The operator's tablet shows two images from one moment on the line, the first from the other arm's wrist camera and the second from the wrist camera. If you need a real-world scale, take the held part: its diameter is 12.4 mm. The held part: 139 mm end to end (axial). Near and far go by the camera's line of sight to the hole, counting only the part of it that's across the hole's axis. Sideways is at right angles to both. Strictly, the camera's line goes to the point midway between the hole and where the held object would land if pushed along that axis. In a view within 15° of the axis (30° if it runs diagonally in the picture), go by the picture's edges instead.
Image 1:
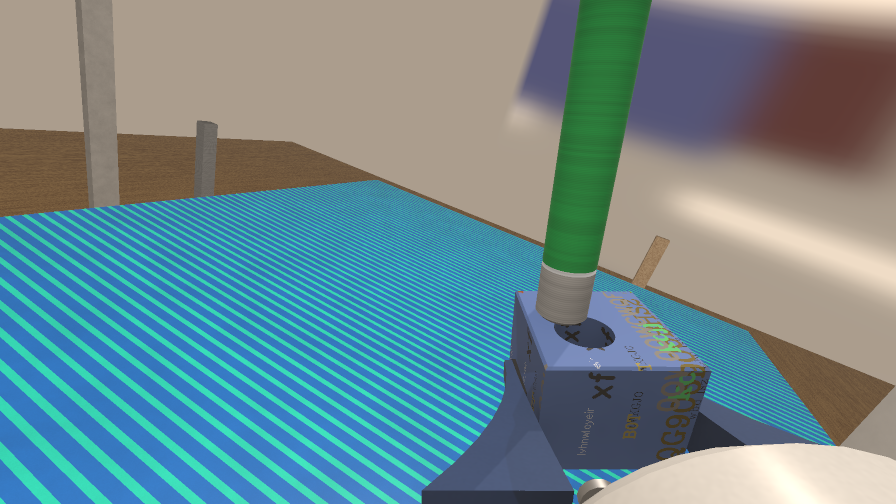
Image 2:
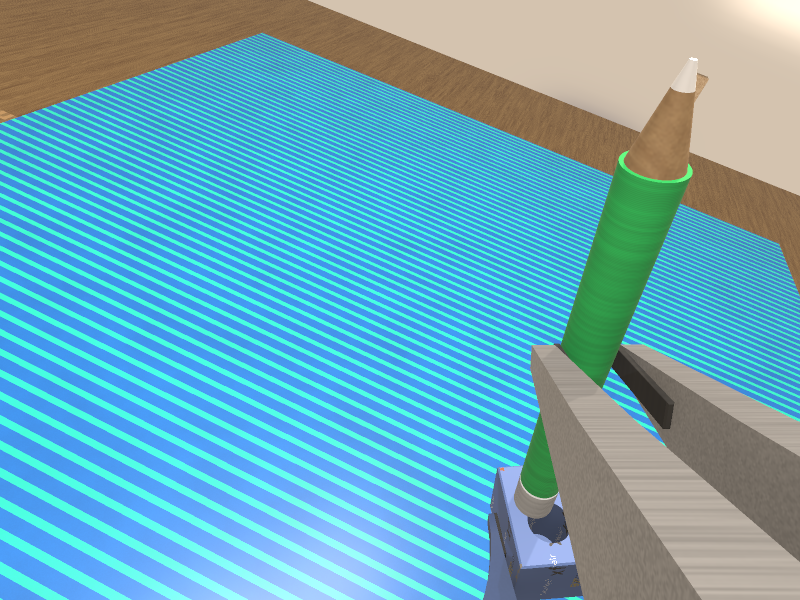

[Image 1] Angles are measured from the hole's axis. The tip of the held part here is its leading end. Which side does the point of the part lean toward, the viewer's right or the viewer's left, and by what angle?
The viewer's left, 2°
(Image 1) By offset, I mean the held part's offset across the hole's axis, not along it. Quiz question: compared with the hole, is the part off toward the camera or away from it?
Away from it
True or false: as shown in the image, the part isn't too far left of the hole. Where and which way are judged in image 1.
False
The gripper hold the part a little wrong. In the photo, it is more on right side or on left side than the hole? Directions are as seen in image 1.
Left side
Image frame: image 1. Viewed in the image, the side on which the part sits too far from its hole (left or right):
Left
